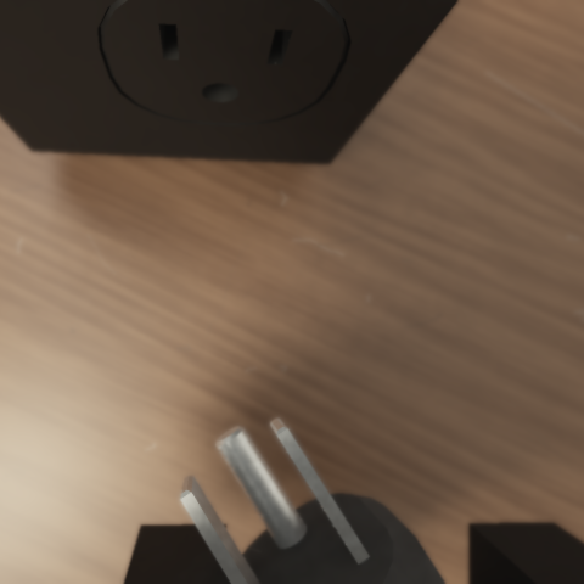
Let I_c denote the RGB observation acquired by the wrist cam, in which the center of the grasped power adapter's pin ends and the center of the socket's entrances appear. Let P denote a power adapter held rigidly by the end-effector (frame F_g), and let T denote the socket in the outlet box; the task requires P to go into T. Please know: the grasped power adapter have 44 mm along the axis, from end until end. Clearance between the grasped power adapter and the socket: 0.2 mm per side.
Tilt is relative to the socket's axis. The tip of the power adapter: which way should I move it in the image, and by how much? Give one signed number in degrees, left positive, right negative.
-34°
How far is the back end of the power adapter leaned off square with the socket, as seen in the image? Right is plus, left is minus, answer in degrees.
34°
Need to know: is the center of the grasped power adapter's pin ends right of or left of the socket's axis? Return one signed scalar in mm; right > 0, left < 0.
2.5
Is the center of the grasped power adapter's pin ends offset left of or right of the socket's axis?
Right
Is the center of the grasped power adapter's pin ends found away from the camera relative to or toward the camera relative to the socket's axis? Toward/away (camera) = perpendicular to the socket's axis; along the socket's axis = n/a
Away
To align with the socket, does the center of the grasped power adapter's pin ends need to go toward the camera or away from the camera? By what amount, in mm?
Toward, 4.6 mm
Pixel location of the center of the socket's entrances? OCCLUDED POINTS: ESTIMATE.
(222, 69)
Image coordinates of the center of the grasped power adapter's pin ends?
(229, 443)
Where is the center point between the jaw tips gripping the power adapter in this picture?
(344, 579)
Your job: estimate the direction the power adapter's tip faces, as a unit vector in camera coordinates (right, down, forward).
[-0.54, -0.84, 0.07]
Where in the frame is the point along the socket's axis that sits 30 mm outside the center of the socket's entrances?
(214, 306)
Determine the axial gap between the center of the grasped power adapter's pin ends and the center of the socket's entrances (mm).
47.2 mm
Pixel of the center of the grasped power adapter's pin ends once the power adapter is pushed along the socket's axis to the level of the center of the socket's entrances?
(240, 88)
